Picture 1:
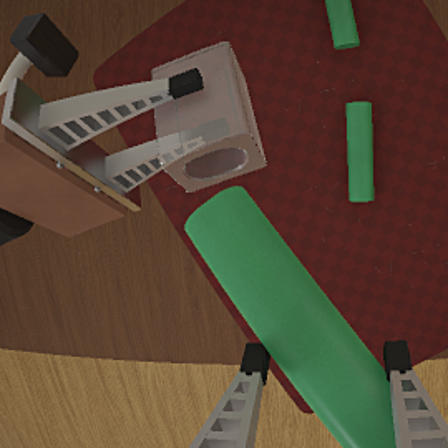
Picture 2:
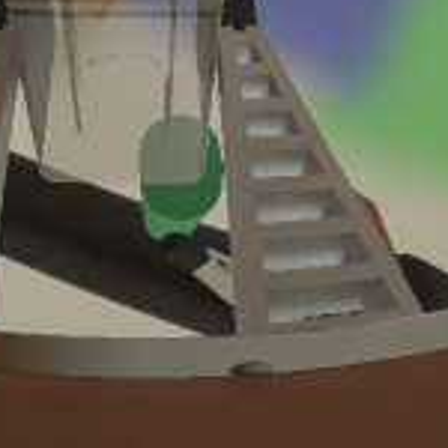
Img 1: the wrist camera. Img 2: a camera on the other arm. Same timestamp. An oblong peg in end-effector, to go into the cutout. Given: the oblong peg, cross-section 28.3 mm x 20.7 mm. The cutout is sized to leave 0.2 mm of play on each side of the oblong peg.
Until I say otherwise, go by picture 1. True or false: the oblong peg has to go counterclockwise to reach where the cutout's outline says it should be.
True.

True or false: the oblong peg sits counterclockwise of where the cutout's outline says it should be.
False.

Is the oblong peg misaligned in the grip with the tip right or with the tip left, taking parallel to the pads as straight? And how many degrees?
left, 36.7°

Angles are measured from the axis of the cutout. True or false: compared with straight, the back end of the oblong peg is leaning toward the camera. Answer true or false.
true

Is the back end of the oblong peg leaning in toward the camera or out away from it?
toward

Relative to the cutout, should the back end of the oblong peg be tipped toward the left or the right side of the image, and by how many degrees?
Toward the left side, 20.4 degrees

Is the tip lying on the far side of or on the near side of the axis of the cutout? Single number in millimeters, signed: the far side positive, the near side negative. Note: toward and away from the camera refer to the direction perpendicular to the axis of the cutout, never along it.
-13.1

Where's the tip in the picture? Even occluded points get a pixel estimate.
[215, 211]

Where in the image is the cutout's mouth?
[215, 165]

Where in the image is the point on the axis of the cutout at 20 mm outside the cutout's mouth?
[224, 204]

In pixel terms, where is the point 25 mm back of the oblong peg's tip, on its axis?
[250, 260]

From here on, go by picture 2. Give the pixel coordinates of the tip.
[180, 167]

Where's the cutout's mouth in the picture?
[123, 104]

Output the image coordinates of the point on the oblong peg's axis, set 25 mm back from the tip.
[177, 180]

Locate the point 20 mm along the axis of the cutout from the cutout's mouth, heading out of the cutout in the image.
[125, 150]

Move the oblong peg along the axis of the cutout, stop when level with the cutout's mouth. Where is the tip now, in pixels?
[185, 106]

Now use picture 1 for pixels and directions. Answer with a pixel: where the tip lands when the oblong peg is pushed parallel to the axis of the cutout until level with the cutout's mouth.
[204, 151]
